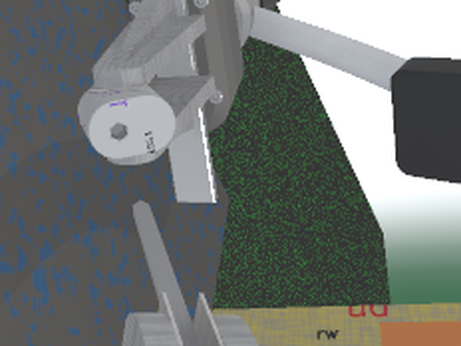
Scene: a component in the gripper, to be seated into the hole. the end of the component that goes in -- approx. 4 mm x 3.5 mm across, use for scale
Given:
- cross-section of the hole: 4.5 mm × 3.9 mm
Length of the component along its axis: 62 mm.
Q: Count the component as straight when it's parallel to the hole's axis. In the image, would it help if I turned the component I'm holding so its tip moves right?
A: No

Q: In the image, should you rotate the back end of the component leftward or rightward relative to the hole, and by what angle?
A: Rightward, 6.4°

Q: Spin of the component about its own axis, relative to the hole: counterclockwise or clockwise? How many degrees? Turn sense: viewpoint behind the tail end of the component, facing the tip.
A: Can't tell exactly from this view: probably between 23.0° clockwise and 6.0° counterclockwise. A closer look or another angle would help.

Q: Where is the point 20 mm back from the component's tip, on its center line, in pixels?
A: (155, 254)

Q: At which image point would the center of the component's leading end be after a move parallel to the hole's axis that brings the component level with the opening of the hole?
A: (120, 174)

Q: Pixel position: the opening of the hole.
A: (119, 132)

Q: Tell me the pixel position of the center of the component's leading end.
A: (140, 208)

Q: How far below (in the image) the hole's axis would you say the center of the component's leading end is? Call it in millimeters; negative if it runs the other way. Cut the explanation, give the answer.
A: 10.4

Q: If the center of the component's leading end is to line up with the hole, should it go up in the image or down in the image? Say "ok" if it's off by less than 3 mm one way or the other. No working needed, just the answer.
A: Up
